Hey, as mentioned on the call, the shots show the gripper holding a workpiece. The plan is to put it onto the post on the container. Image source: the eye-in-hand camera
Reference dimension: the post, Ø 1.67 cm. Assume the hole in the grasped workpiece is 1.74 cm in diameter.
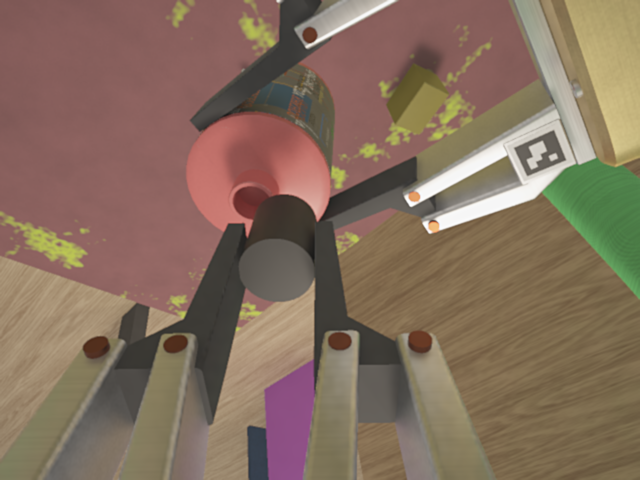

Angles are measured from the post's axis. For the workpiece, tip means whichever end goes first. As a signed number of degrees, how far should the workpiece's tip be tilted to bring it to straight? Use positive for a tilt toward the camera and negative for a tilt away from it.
+6°
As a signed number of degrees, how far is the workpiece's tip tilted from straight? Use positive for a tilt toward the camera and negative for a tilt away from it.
-6°
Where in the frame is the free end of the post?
(252, 203)
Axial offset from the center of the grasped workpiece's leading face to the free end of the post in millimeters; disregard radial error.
9.7 mm
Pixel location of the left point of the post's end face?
(228, 196)
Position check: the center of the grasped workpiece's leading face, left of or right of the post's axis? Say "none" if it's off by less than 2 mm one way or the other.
Right
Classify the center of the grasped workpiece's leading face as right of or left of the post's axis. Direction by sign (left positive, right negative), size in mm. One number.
-12.5
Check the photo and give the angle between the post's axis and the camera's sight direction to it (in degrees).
33 deg
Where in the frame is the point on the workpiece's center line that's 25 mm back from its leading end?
(278, 263)
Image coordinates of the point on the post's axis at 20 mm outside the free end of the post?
(240, 236)
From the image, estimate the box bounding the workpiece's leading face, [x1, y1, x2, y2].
[254, 193, 317, 249]
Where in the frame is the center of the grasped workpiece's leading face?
(285, 222)
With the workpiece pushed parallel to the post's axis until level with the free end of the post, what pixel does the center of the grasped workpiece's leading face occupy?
(288, 206)
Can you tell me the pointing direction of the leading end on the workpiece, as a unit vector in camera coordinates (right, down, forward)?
[0.01, -0.50, 0.87]
